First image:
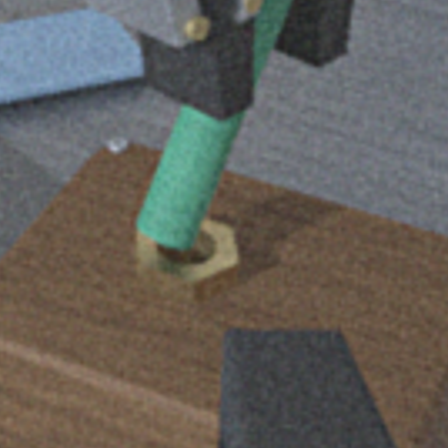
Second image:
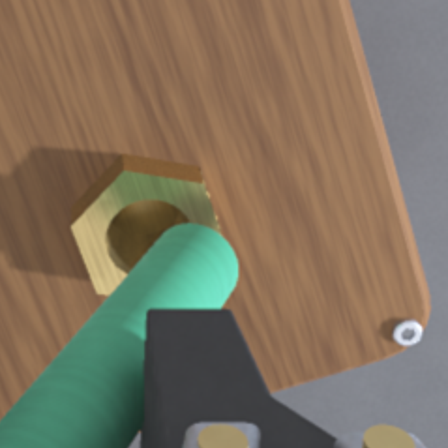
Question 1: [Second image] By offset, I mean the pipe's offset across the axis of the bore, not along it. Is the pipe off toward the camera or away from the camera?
away from the camera

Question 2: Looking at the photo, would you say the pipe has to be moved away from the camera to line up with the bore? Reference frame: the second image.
No

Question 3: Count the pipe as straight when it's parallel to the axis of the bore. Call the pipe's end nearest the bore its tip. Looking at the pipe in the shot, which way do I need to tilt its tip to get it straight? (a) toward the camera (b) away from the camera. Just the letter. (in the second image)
a

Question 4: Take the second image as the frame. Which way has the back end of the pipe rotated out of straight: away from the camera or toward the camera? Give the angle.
Toward the camera, 7.2°

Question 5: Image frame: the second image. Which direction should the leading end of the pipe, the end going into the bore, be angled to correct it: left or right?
left

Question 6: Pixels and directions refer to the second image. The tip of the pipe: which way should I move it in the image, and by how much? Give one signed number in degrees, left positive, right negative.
23.6°

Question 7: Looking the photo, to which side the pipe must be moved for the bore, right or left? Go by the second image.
Left

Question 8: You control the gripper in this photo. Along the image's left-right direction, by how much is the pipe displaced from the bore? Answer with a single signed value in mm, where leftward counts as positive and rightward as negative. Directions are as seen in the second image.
-6.0 mm
